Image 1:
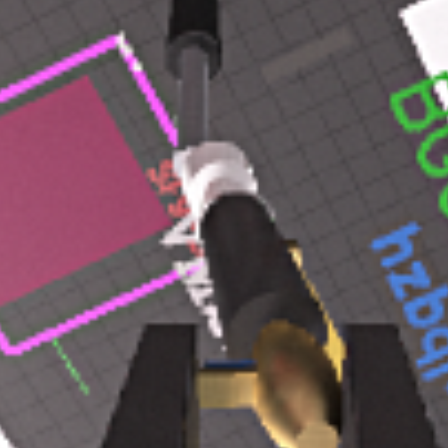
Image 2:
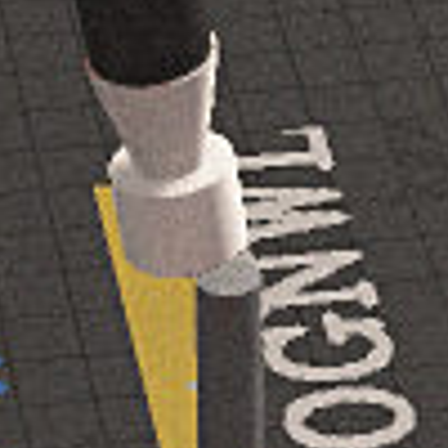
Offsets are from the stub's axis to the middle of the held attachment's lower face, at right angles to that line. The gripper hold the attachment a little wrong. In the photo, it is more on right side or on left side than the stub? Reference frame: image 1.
Right side
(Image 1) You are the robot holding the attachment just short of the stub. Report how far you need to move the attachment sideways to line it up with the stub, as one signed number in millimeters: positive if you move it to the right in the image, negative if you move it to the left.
-4 mm
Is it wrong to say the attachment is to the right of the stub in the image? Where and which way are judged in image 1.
No
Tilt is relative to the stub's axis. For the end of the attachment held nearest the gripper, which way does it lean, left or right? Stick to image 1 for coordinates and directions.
right
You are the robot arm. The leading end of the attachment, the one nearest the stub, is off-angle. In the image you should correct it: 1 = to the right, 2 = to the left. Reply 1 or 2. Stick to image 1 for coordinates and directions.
1
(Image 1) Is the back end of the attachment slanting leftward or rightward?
It slants rightward.
